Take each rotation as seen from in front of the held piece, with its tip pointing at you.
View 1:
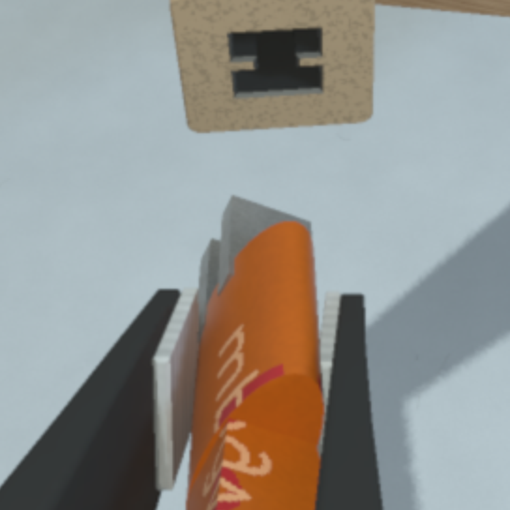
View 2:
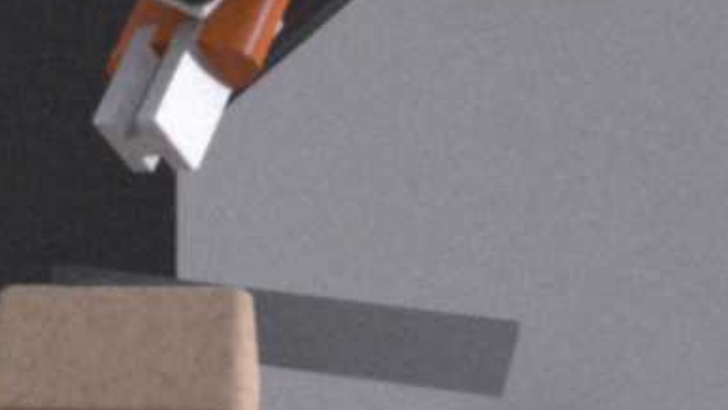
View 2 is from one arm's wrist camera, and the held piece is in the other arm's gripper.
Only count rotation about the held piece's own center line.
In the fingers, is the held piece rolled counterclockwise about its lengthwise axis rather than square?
yes
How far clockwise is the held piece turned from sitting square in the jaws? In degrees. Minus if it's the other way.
-24
